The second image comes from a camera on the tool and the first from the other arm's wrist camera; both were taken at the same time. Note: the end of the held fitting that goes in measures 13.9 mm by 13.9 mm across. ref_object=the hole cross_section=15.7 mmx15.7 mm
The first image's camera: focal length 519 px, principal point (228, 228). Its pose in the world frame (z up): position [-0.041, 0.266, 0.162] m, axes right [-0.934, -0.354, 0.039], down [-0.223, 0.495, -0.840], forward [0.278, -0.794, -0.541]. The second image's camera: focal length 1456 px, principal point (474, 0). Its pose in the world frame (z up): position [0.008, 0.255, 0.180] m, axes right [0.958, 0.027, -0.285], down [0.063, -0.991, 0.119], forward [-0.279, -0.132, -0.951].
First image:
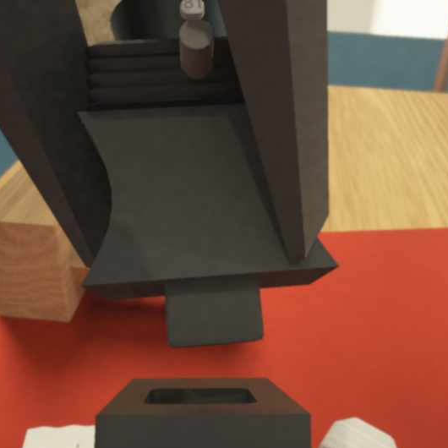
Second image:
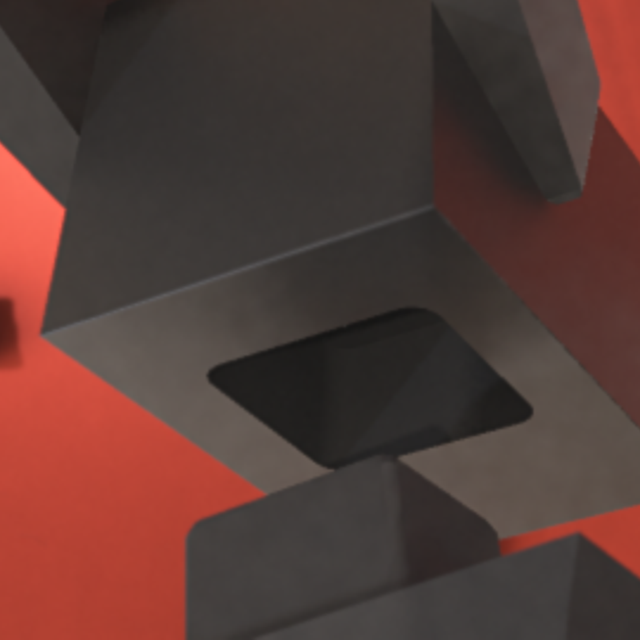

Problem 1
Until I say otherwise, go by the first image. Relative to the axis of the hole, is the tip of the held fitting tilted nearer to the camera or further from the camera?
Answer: Nearer
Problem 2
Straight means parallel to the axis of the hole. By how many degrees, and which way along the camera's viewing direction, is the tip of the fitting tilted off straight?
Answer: 4° toward the camera
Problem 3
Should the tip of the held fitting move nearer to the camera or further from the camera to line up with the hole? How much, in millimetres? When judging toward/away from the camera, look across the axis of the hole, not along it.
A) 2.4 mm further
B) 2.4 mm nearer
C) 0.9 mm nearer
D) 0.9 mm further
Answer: C
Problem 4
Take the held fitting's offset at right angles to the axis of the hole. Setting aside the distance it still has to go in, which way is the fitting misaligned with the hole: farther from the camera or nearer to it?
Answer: Farther
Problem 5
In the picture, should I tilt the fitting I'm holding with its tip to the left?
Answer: Yes
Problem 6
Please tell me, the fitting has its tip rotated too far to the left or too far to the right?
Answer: Too far to the right.
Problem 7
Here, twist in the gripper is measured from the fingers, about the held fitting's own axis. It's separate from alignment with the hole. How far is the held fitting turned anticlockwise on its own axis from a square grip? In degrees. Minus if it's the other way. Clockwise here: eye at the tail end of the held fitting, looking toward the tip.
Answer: 31
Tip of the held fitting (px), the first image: (215, 344)
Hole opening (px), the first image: (200, 395)
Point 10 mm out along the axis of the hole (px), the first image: (200, 327)
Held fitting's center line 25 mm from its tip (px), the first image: (203, 189)
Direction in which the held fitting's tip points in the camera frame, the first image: [0.08, 0.97, -0.23]
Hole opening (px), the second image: (374, 395)
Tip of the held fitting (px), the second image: (345, 524)
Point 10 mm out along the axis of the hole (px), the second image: (370, 554)
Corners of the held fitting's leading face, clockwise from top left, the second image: (187, 523), (387, 451), (494, 525), (309, 588)
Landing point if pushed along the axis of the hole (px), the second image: (349, 409)
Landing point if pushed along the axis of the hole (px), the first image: (214, 394)
